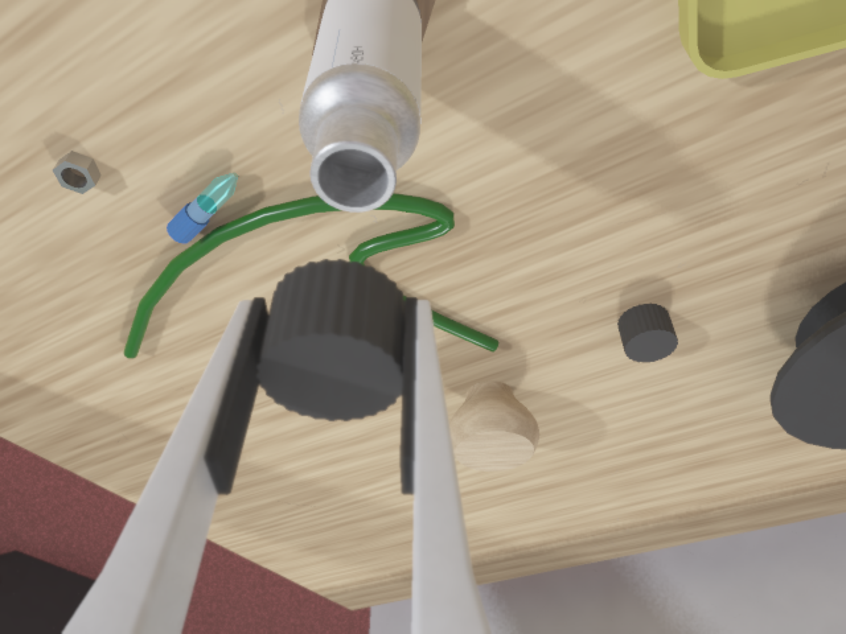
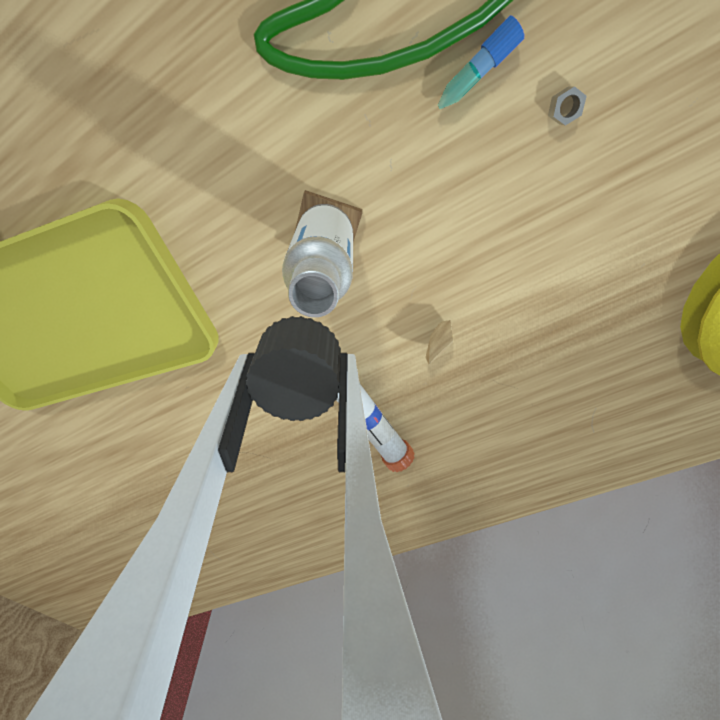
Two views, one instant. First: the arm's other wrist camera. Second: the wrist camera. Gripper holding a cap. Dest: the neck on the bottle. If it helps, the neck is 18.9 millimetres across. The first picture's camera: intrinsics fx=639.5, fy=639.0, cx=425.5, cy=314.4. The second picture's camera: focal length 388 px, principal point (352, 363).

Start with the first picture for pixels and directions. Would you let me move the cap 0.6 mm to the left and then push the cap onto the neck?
Yes. It's already straight, so go ahead.
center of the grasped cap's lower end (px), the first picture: (340, 307)
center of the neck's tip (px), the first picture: (353, 179)
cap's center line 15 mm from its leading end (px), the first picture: (332, 375)
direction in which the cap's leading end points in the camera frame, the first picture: [0.00, -0.74, 0.67]
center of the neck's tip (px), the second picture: (313, 295)
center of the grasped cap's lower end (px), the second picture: (300, 352)
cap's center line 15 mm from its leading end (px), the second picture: (293, 384)
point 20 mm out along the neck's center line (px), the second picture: (308, 321)
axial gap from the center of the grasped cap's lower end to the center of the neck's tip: 38.3 mm
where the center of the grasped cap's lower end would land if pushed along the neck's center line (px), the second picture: (311, 295)
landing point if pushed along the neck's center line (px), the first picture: (356, 179)
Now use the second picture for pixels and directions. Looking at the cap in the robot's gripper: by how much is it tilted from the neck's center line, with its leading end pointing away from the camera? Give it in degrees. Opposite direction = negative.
0
